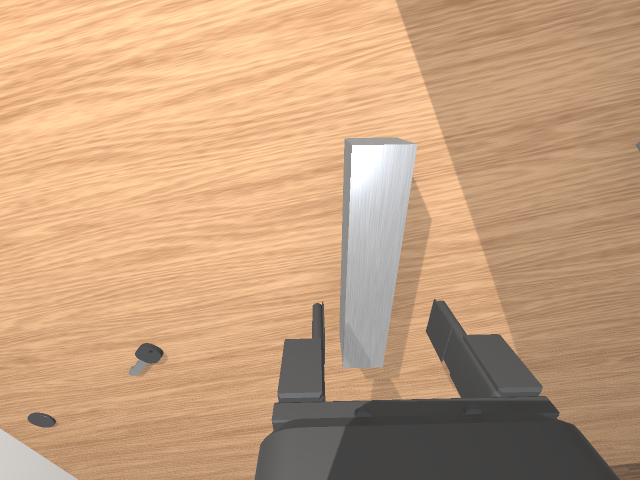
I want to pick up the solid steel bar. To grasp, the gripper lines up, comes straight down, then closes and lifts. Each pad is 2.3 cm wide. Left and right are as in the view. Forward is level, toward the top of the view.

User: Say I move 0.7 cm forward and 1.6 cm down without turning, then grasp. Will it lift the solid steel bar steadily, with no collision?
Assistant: No
